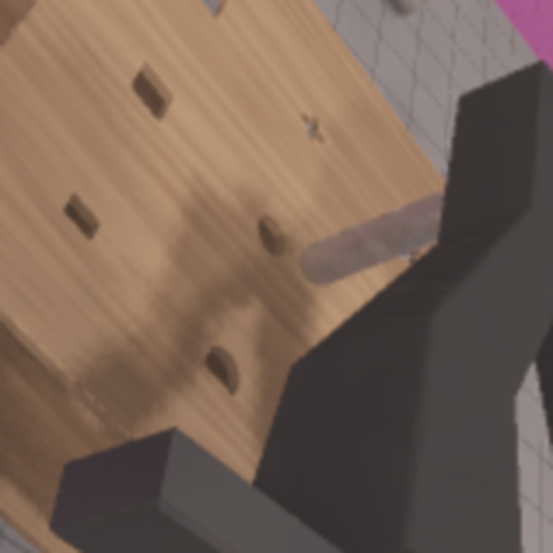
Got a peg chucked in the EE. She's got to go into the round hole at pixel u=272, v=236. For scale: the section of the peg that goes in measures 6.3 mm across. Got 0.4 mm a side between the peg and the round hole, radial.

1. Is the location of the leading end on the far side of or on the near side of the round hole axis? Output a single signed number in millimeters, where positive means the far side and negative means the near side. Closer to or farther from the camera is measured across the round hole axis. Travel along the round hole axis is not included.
-17.5

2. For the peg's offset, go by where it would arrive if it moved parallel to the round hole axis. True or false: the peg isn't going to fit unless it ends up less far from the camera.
False

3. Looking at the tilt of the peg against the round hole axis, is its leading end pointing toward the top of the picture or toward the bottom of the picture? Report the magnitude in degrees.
up, 1°

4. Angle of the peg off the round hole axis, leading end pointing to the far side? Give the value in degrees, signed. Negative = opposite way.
0

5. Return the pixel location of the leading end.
(304, 270)

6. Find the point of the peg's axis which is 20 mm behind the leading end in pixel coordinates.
(421, 223)

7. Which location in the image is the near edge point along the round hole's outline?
(260, 240)

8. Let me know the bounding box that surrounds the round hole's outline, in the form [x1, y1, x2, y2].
[257, 215, 286, 257]

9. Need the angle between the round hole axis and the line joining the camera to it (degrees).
57°

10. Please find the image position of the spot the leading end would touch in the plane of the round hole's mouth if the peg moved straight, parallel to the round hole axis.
(231, 301)

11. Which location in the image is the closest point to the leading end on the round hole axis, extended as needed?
(341, 205)
